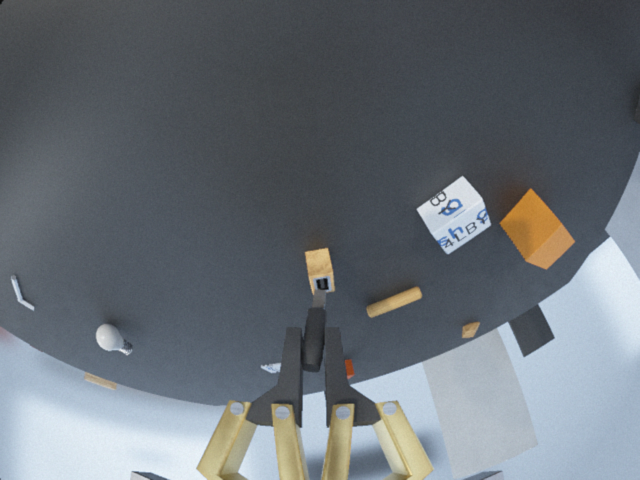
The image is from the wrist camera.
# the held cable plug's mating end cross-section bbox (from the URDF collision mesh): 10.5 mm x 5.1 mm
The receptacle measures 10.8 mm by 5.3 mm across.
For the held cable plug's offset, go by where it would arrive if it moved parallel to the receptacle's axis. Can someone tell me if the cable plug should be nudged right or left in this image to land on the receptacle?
It should be nudged right.

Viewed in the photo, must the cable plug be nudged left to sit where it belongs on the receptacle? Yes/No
No

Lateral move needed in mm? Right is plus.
1.9 mm

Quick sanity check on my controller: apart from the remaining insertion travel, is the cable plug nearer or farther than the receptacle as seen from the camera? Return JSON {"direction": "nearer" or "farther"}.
{"direction": "farther"}

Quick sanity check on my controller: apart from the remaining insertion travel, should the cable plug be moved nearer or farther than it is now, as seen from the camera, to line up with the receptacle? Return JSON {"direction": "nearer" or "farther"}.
{"direction": "nearer"}

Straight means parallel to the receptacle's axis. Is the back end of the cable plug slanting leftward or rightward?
It slants leftward.

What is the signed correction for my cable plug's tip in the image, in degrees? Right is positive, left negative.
-14°

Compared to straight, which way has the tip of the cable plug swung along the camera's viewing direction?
Away from the camera
